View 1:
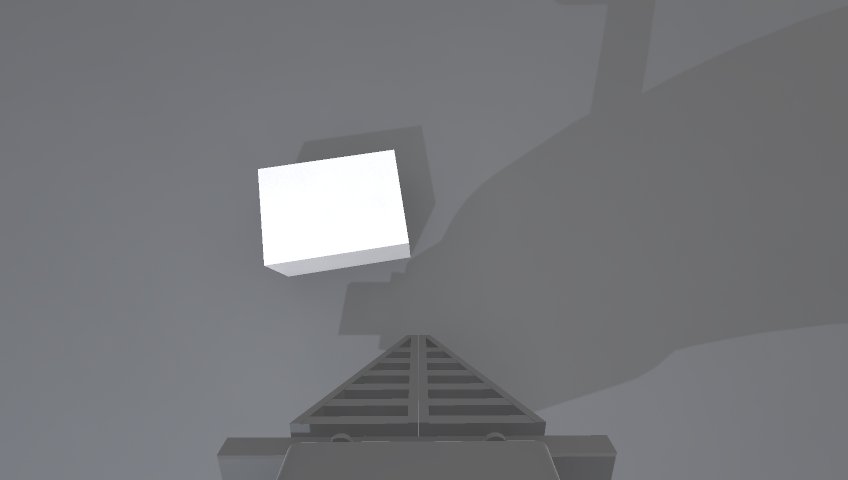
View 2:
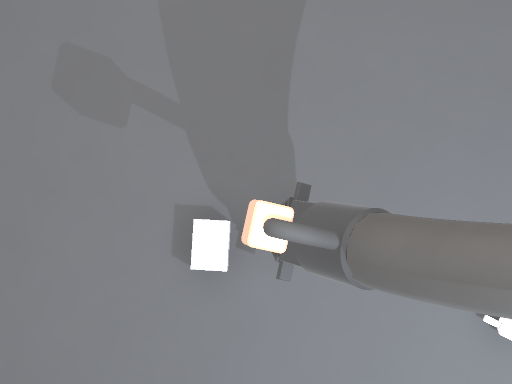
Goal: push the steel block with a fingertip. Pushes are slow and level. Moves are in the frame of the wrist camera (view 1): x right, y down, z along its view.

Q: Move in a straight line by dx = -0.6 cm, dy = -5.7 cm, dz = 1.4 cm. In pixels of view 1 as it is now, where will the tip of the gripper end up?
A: (404, 194)

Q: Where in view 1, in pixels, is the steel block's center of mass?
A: (338, 215)

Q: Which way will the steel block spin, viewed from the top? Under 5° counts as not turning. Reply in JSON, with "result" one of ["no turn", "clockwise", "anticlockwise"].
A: {"result": "anticlockwise"}
